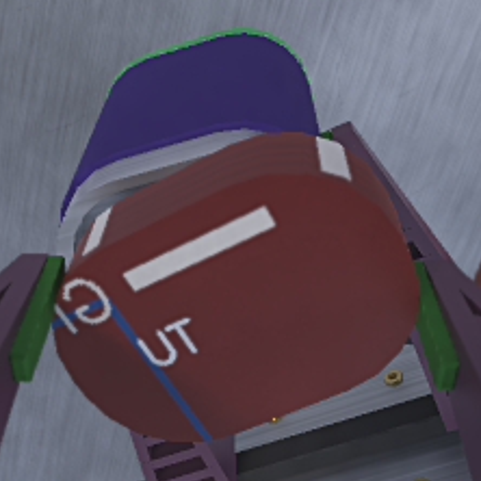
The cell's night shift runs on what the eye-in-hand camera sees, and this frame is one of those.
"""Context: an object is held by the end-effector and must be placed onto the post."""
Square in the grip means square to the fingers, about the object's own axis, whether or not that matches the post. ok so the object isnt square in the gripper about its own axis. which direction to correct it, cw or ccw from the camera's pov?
cw
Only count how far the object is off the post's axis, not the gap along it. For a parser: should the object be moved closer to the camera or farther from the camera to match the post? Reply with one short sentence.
It should be moved farther from the camera.
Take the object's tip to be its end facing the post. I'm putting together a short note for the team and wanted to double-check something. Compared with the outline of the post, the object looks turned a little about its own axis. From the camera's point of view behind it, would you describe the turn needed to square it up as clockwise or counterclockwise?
Clockwise
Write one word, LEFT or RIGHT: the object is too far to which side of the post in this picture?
RIGHT
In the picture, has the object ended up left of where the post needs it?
No
